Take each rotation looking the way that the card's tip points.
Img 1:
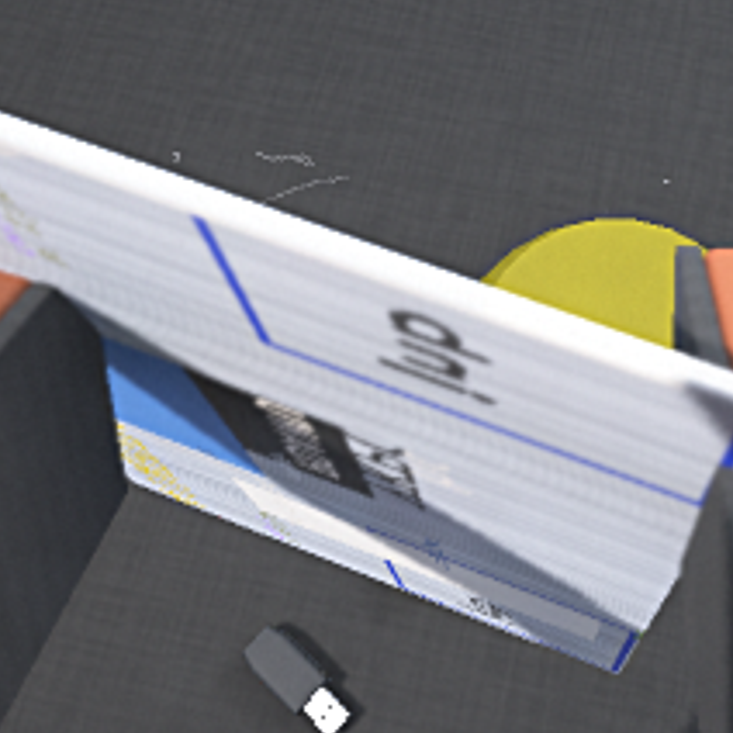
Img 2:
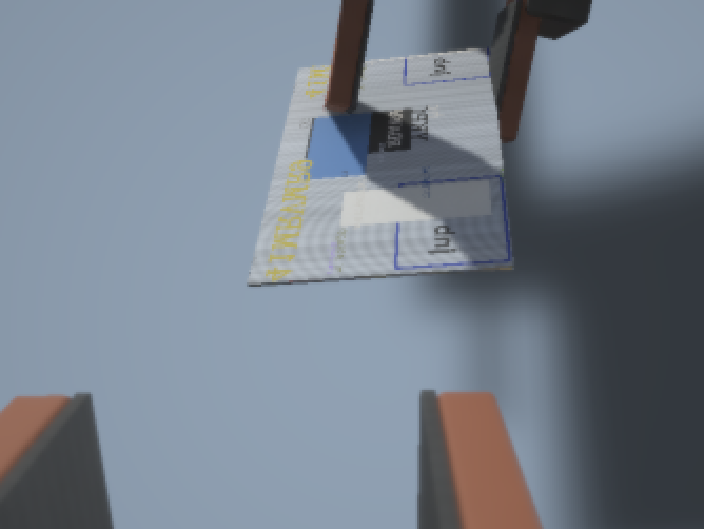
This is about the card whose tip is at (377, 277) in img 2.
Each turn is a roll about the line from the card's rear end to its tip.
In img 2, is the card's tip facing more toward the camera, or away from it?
Toward

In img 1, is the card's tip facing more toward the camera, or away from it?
Away

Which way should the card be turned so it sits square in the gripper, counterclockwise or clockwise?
Counterclockwise
